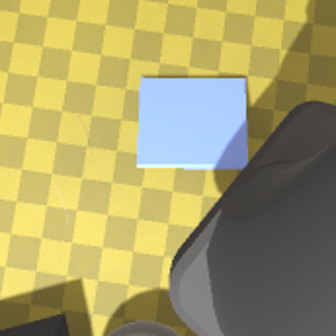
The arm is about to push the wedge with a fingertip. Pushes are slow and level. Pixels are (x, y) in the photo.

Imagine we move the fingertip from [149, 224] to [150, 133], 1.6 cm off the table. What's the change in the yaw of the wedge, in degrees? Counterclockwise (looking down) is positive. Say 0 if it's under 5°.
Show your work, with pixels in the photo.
In the photo, it goes mostly up.
The center of mass is at [192, 132].
The push's line passes left of the center of mass.
Pushing up, left of the center of mass, turns it clockwise.
Answer: -36
